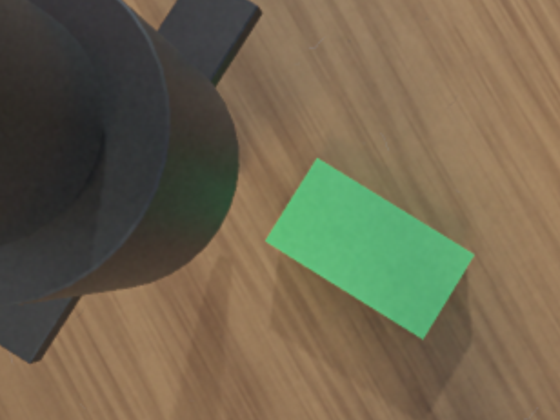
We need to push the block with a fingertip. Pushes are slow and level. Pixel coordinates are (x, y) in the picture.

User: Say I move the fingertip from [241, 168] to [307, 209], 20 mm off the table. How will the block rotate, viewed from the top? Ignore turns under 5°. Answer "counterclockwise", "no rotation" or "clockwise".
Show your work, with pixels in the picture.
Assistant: In the picture, it goes mostly right.
The center of mass is at [371, 247].
The push's line passes through the center of mass.
Pushing right, through the center of mass, slides it with almost no turn.
Answer: no rotation
